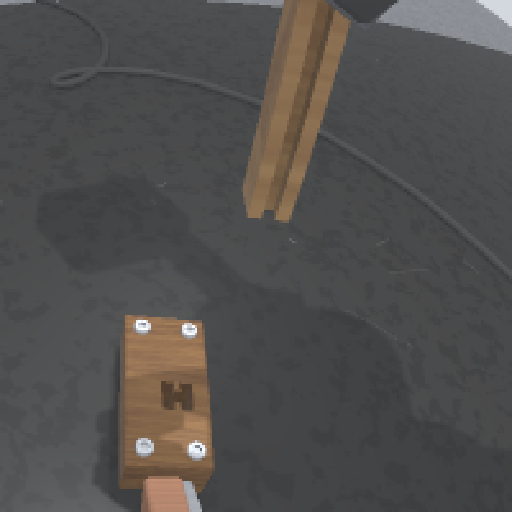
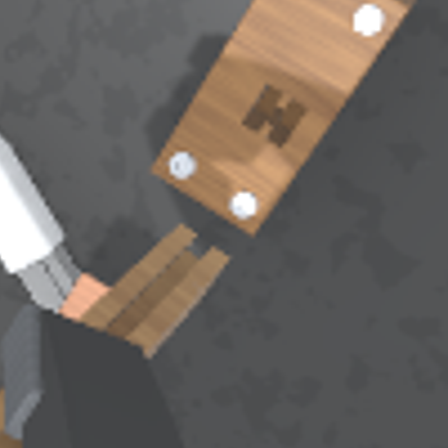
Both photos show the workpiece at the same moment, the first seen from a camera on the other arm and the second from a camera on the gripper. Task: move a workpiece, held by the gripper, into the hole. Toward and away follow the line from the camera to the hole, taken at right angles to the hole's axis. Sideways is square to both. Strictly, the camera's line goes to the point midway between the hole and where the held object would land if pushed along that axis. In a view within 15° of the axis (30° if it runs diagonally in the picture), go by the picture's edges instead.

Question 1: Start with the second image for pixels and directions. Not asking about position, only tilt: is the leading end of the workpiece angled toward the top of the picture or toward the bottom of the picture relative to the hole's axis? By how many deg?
0°
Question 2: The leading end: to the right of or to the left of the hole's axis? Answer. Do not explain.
right
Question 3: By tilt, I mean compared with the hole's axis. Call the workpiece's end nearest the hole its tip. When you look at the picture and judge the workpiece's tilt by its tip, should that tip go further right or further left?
The tip should go further left.
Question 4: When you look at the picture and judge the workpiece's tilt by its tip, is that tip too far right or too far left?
The tip is too far right.
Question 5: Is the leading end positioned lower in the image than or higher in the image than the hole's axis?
lower
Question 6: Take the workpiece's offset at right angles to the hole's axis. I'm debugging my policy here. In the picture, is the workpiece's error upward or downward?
Downward
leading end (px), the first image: [265, 205]
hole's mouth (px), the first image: [177, 395]
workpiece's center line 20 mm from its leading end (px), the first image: [286, 128]
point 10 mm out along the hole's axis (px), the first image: [184, 378]
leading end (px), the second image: [189, 263]
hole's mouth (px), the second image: [274, 116]
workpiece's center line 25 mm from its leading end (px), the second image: [132, 322]
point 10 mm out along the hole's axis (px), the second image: [265, 127]
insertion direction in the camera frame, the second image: [0.40, -0.39, 0.83]
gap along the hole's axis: 81 mm
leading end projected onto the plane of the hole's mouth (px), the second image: [283, 135]
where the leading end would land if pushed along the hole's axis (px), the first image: [189, 403]
